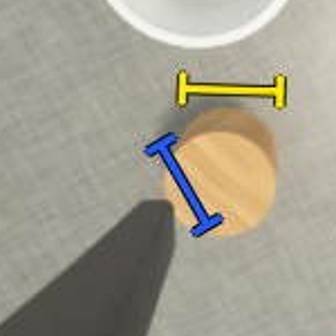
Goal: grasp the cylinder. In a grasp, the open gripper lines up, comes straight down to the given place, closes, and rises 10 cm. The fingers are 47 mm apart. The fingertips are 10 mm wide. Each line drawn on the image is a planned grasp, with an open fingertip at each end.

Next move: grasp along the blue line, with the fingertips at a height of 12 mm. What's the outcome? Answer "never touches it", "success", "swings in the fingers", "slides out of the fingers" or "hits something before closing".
slides out of the fingers
